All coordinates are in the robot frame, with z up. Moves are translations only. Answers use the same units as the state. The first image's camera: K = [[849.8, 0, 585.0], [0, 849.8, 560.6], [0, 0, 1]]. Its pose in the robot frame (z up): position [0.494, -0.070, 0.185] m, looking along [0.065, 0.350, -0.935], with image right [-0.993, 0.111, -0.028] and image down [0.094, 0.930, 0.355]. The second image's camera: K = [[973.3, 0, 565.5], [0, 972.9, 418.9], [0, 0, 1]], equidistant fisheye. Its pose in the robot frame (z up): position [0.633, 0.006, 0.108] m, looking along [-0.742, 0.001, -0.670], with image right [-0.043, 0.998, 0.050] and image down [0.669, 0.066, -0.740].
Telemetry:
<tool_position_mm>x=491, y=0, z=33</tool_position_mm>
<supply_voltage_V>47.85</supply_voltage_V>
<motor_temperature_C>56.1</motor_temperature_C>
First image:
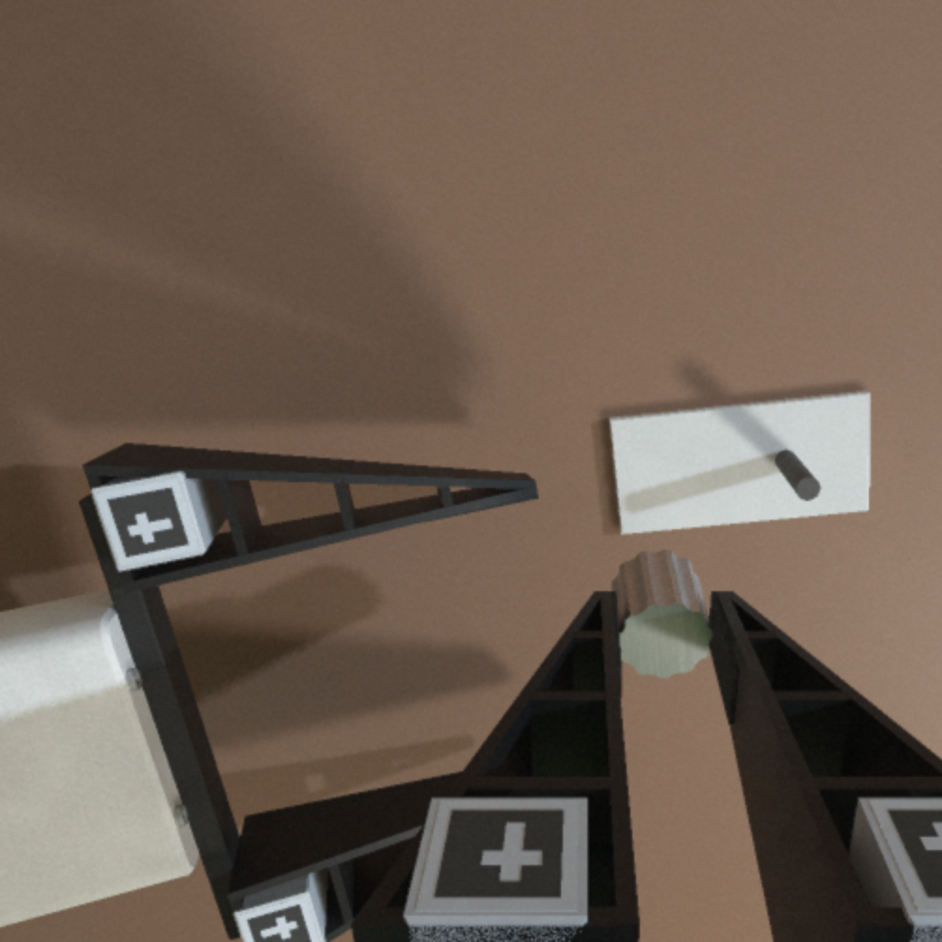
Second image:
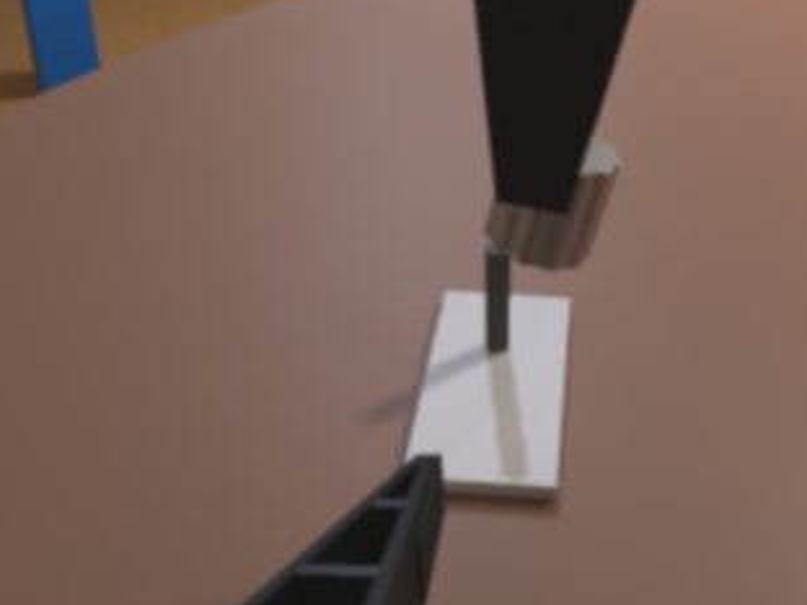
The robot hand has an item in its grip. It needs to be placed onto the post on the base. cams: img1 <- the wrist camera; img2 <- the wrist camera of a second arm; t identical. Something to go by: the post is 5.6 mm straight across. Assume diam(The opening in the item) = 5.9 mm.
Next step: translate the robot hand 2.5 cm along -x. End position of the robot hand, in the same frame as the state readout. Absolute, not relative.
x=466, y=0, z=33
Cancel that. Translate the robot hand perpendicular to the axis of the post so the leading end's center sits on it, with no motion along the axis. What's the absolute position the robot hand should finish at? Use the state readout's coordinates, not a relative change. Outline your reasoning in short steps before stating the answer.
Now at x=491, y=0, z=33
Move by x=-37, y=-10, z=0
x: 491 - 37 = 454
y: 0 - 10 = -10
z: 33 + 0 = 33
Answer: x=454, y=-10, z=33
